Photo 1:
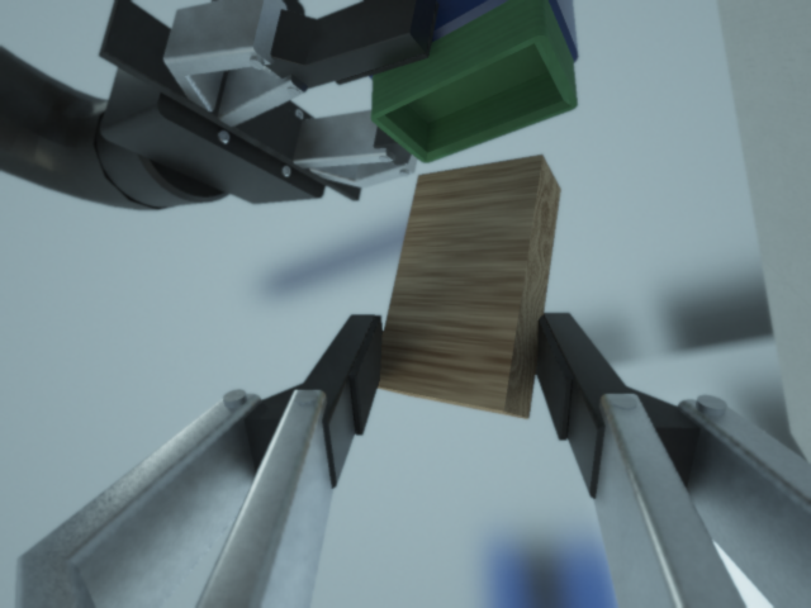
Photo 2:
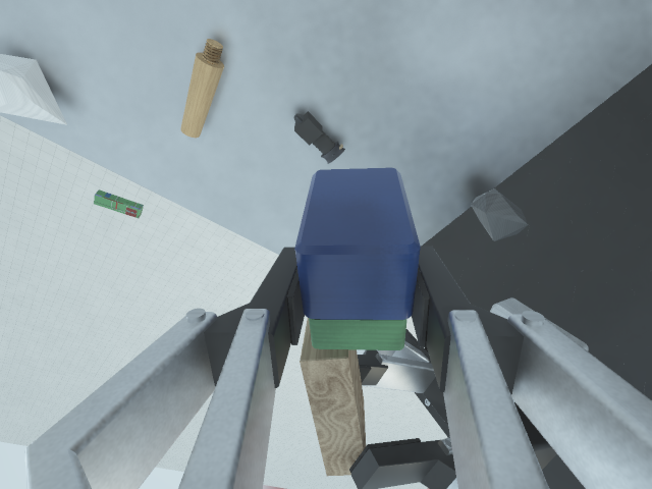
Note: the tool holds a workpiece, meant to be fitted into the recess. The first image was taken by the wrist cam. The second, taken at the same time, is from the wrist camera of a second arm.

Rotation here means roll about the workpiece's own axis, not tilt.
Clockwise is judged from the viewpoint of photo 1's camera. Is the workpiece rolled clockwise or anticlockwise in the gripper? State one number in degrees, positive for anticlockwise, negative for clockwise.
27

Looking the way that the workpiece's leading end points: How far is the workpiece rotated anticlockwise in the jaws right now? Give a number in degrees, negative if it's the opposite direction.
27

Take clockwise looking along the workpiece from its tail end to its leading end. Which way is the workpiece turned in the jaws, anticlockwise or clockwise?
Anticlockwise

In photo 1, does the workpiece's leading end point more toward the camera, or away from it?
Away
